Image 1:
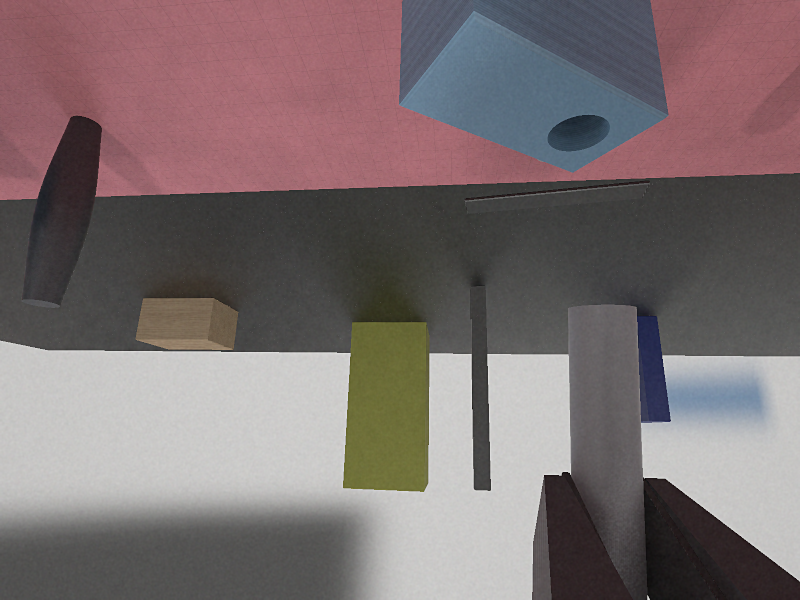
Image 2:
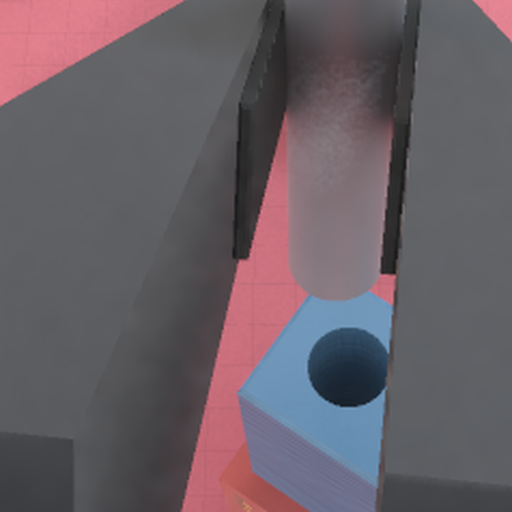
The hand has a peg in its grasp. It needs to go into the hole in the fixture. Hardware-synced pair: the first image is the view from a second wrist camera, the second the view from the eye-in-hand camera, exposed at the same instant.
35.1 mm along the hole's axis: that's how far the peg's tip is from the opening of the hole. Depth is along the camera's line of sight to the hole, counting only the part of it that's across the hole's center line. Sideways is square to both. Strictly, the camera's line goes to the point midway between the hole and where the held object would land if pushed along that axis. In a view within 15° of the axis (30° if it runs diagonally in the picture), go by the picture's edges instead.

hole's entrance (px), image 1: (578, 134)
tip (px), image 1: (601, 308)
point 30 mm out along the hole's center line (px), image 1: (591, 278)
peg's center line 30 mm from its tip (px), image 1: (606, 481)
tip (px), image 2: (335, 259)
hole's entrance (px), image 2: (349, 366)
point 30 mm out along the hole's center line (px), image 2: (351, 291)
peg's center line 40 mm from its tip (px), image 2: (343, 52)
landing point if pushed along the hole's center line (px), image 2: (335, 351)
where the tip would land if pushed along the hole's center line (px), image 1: (584, 140)
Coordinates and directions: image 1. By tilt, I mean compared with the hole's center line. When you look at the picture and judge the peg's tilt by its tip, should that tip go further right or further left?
The tip should go further left.
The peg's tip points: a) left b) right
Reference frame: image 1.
b
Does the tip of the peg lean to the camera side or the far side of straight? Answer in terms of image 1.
It leans to the camera side, by 8°.
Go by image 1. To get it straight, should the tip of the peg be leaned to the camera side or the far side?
Lean it 8° to the far side.
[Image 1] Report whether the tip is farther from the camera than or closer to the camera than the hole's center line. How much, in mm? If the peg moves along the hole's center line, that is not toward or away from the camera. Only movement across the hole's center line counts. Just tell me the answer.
farther, 3 mm
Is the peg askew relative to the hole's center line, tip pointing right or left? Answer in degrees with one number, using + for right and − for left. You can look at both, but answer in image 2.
-1
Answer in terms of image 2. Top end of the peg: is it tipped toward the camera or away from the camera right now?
away
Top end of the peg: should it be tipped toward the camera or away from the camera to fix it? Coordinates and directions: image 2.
toward
